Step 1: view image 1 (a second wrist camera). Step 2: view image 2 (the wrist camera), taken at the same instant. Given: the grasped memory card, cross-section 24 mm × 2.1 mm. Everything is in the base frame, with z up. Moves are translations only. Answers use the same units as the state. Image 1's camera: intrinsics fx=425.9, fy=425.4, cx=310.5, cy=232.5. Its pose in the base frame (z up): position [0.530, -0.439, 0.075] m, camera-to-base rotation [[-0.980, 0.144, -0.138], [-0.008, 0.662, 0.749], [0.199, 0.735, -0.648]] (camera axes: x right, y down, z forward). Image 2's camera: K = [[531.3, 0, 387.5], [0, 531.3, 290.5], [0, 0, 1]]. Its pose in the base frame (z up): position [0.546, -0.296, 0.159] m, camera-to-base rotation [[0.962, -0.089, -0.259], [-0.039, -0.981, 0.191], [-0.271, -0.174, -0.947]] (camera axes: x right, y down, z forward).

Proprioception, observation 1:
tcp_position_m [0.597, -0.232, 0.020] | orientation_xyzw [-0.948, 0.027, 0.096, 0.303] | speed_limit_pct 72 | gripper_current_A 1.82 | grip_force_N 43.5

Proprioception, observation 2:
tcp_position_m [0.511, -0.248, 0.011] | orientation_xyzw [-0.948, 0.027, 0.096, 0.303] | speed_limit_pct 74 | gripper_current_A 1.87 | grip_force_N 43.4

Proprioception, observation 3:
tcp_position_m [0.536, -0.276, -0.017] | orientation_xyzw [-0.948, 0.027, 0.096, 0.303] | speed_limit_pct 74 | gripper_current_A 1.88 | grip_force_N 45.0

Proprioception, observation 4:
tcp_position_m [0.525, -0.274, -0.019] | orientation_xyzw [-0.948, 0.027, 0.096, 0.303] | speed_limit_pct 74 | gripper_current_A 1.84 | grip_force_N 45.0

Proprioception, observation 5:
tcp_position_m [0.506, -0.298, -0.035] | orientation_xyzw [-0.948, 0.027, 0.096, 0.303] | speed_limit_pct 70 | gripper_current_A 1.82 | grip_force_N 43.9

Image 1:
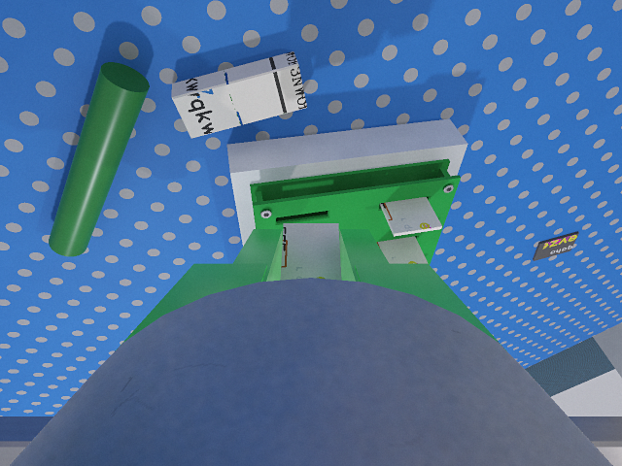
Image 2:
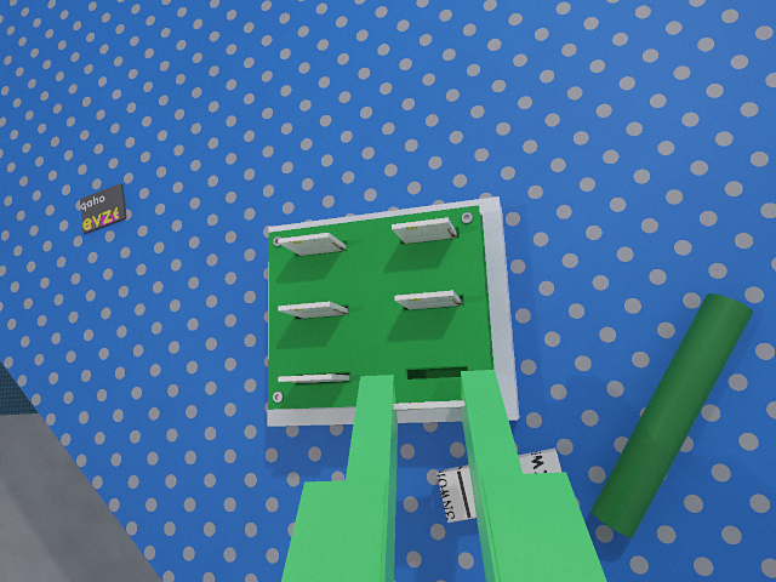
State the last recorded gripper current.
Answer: 1.82 A

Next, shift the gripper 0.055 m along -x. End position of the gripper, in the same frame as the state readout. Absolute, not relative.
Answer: [0.451, -0.298, -0.035]

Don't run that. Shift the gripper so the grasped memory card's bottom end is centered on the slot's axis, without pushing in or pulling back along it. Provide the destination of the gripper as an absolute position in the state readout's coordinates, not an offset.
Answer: [0.507, -0.285, -0.035]

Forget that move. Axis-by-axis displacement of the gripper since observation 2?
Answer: [-0.005, -0.050, -0.046]
